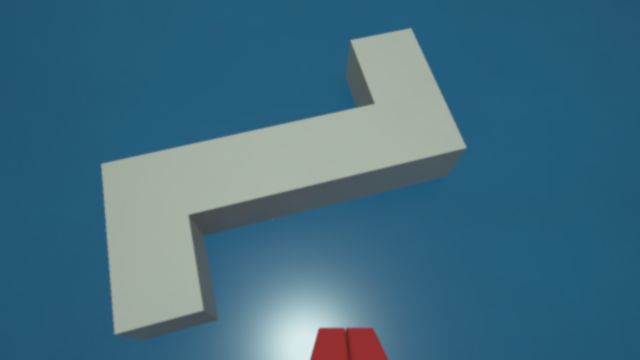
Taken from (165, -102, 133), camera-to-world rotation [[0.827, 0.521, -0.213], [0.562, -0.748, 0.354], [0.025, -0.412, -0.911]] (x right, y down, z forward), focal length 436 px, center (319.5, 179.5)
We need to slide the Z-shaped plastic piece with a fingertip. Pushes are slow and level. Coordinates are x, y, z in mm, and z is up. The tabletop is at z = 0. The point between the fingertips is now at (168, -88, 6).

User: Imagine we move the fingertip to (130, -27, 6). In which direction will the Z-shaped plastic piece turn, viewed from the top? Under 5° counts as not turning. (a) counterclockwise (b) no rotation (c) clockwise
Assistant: a

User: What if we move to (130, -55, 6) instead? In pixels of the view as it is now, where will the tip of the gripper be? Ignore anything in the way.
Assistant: (301, 177)
